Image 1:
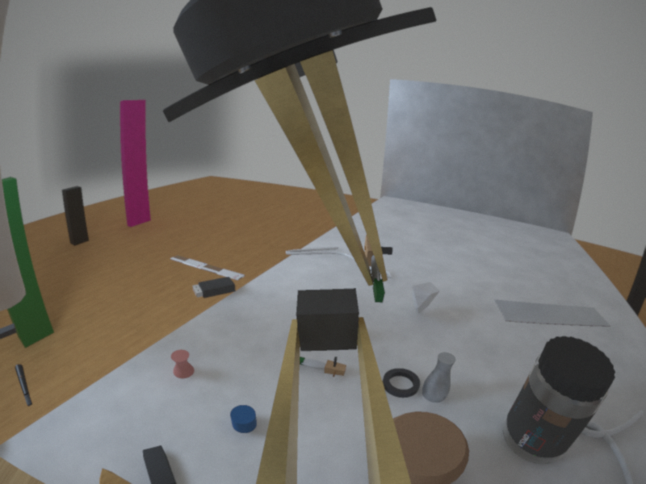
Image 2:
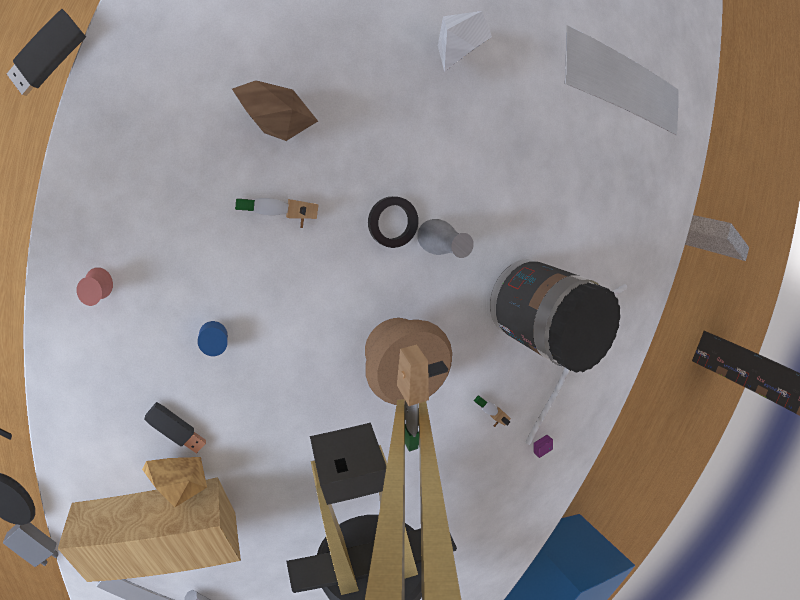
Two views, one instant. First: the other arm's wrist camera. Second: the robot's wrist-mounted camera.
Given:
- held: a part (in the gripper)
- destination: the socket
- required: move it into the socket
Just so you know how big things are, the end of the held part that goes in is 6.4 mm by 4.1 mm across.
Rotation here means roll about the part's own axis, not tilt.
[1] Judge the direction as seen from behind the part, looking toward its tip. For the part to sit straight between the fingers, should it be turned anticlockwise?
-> no

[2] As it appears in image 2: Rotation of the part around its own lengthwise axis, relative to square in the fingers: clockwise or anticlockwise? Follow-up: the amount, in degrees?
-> anticlockwise, 23 deg

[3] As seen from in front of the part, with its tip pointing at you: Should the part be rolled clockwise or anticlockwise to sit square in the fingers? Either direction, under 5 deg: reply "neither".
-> anticlockwise

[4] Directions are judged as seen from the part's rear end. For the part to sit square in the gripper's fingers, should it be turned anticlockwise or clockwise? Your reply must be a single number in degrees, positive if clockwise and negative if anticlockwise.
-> +23
